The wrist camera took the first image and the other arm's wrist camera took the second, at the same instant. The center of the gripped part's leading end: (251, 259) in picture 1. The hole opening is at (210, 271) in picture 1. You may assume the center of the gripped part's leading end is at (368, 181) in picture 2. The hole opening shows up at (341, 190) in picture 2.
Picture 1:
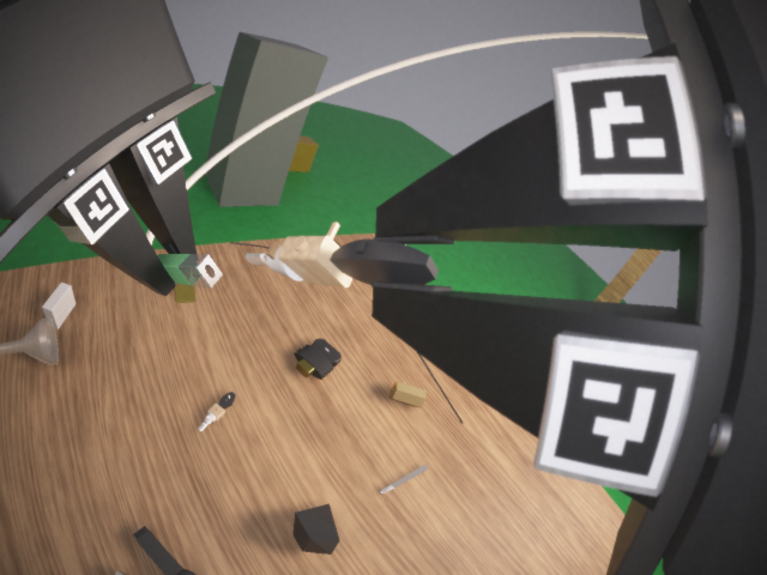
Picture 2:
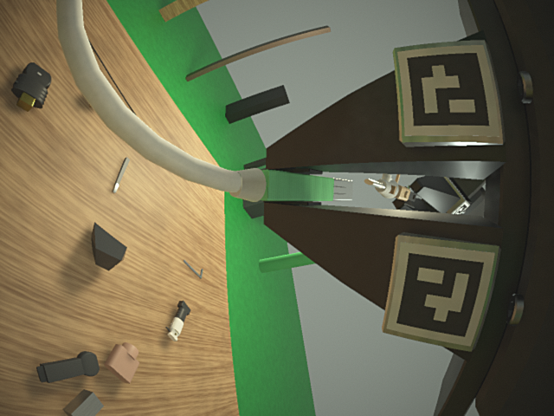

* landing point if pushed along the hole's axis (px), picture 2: (346, 178)
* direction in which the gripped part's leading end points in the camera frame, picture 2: [-0.75, -0.06, -0.66]
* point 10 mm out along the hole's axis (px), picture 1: (226, 272)
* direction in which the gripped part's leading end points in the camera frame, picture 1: [-0.83, -0.08, 0.55]
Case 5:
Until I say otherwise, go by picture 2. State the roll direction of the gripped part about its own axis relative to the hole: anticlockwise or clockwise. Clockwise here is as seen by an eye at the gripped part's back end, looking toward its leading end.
anticlockwise
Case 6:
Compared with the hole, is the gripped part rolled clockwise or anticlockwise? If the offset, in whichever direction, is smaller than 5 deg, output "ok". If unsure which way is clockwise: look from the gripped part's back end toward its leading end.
anticlockwise
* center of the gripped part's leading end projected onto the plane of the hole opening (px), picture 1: (215, 258)
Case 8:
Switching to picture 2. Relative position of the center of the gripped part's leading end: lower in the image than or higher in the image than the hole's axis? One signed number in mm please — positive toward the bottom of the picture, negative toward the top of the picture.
-4.7
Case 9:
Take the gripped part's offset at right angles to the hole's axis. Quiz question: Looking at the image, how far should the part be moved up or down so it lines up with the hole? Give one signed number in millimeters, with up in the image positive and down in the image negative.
-4.7 mm
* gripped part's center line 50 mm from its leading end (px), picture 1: (386, 265)
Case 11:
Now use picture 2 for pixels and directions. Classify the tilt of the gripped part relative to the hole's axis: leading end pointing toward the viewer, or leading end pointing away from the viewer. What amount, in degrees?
away, 4 deg
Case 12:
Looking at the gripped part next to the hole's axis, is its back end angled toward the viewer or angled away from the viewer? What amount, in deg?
toward, 4 deg
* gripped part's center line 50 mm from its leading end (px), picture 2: (406, 194)
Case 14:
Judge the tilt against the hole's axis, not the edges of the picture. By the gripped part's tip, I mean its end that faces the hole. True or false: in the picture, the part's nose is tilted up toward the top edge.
True
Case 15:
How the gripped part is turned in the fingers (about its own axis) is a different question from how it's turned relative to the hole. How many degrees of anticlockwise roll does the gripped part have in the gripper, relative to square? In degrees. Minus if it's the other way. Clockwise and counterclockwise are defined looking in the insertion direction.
-31
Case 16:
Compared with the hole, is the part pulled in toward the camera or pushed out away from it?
Pulled in
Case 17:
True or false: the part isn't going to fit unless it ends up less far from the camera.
False
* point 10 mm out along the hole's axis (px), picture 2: (353, 191)
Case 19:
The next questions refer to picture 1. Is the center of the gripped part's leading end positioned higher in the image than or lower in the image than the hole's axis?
higher
